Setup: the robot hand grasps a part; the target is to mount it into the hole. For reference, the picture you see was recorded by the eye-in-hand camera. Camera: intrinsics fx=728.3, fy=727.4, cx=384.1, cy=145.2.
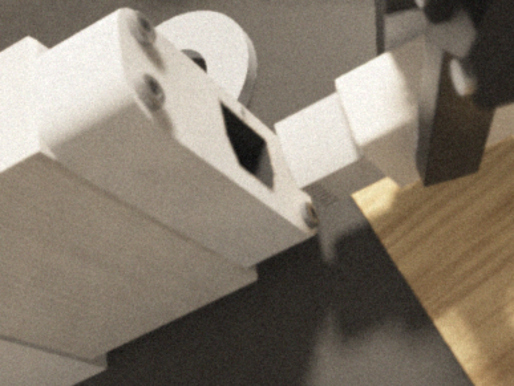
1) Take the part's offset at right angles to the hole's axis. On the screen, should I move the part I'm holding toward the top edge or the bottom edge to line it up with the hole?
top

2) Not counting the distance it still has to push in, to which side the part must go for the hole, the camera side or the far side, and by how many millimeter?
To the camera side, 5 mm.

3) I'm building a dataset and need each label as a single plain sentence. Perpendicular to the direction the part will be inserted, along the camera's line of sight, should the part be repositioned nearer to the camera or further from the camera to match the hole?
It should be repositioned nearer to the camera.

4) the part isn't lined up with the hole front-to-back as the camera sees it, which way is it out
back, away from the camera
